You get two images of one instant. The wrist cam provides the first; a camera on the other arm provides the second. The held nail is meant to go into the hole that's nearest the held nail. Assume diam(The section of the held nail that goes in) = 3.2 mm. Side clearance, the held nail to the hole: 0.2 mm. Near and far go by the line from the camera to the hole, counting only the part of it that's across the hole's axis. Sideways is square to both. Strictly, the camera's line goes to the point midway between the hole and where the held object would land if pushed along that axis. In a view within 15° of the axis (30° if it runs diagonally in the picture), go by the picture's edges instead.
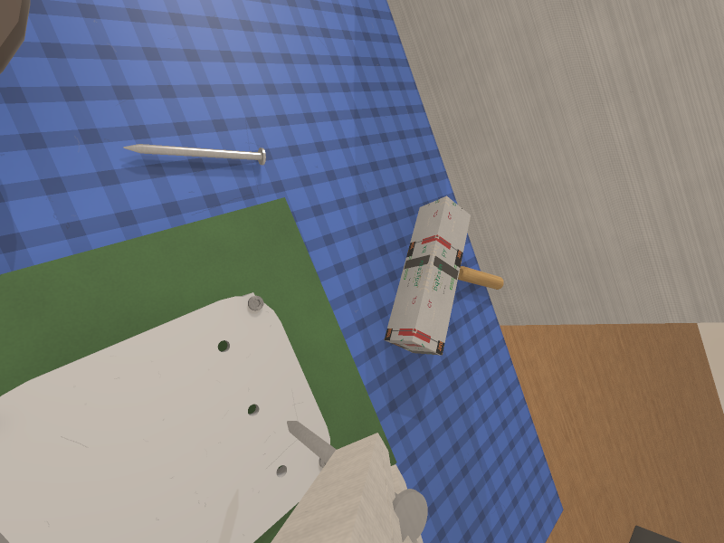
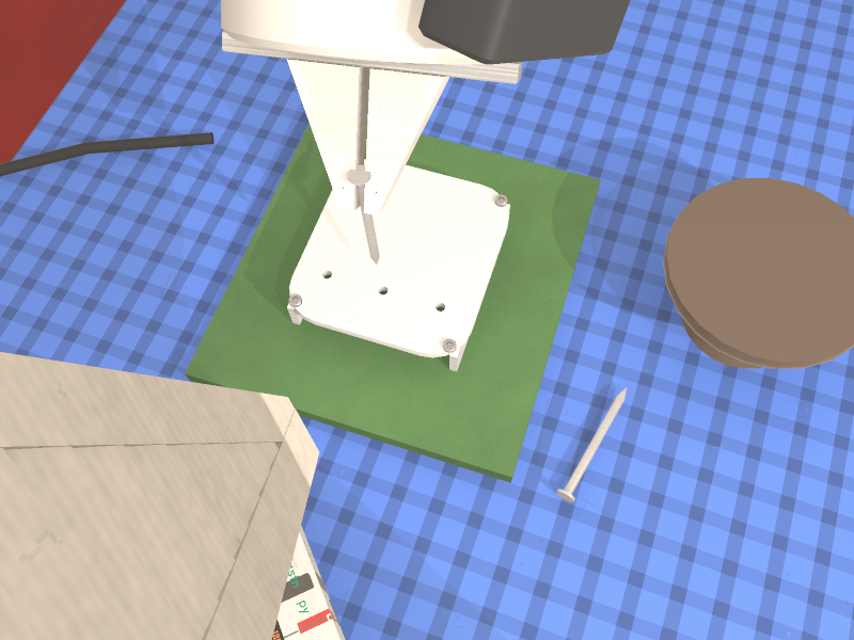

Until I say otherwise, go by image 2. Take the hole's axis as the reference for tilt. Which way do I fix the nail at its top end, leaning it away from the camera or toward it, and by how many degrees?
Toward the camera, 3°

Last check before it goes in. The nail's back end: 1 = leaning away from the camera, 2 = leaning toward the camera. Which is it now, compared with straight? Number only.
1

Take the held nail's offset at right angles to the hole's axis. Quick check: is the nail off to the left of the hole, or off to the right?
It's off to the left.

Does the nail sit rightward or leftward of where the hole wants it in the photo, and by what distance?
Leftward, 1 mm

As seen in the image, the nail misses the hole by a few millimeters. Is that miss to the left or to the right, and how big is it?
To the left, 1 mm

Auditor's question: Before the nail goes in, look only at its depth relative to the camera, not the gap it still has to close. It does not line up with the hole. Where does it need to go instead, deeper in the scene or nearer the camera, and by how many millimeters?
Deeper in the scene, 2 mm

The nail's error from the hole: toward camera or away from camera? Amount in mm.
Toward camera, 2 mm.

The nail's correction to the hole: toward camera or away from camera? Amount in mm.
Away from camera, 2 mm.
